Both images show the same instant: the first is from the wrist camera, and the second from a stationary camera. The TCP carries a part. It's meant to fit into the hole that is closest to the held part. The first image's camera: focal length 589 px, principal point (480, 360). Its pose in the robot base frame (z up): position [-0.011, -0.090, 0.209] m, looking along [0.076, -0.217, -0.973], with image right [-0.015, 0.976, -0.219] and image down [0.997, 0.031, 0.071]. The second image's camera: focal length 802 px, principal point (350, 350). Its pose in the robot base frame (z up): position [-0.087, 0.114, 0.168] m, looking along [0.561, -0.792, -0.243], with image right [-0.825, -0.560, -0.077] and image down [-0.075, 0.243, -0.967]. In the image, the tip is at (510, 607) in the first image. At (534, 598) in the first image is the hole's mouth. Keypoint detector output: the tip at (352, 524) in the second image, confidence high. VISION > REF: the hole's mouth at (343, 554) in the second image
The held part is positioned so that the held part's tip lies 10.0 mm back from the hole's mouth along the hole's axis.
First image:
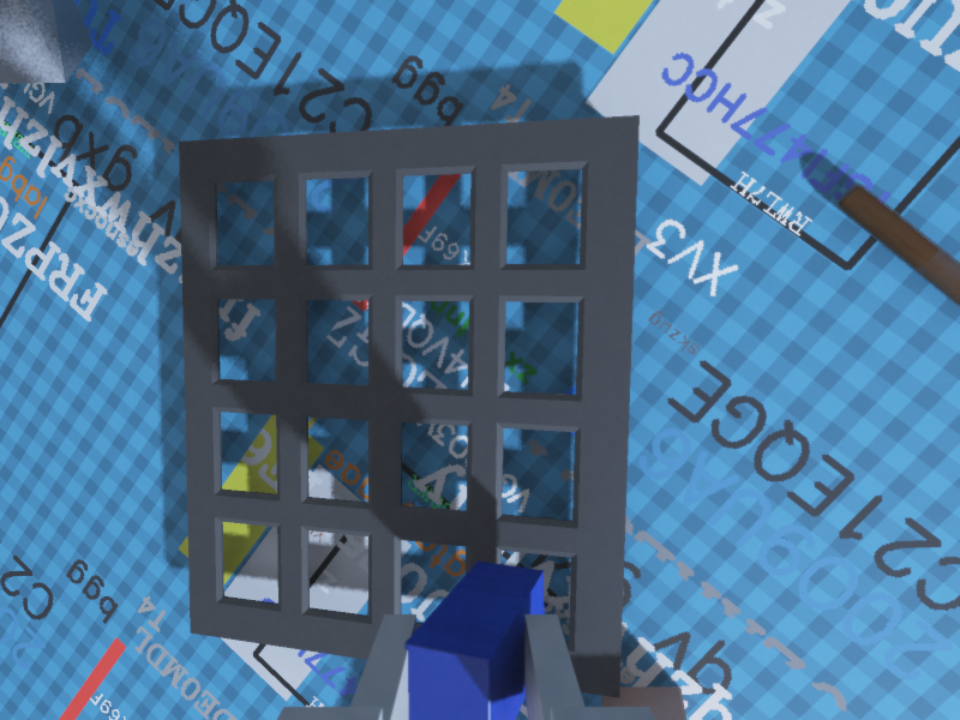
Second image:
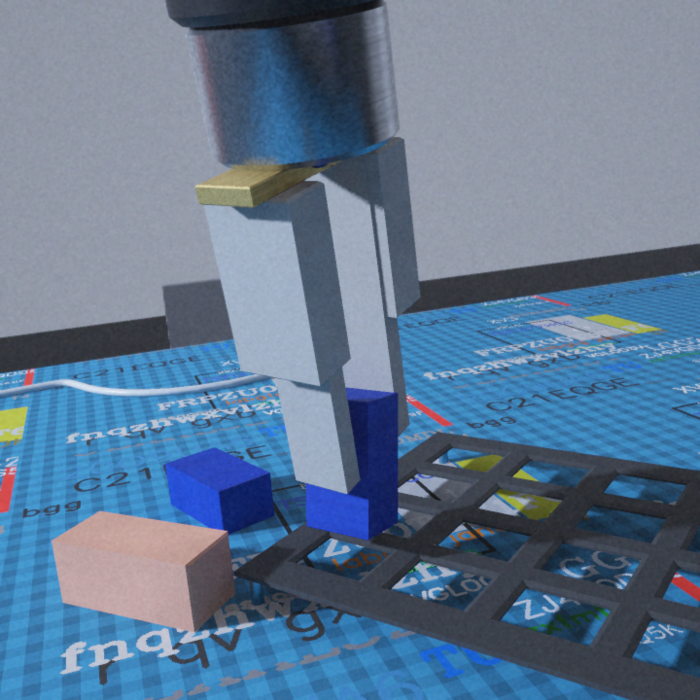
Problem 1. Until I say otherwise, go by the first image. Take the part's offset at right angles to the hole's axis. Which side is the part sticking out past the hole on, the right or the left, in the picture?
left
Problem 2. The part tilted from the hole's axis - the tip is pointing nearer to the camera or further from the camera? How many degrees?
nearer, 2.5°
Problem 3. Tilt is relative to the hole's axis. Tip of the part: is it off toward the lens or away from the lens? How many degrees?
Toward the lens, 2.5°
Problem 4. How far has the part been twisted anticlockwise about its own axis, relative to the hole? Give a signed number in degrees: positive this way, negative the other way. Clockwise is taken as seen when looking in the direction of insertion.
1.3
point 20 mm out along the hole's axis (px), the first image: (525, 628)
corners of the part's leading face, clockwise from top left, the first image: (478, 560), (544, 570), (544, 655), (479, 643)
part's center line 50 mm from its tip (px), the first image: (450, 701)
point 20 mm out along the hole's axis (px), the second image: (339, 507)
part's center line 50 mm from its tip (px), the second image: (351, 400)
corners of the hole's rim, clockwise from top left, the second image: (294, 560), (330, 533), (392, 549), (358, 578)
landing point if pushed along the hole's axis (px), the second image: (354, 548)
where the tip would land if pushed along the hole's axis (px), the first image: (515, 593)
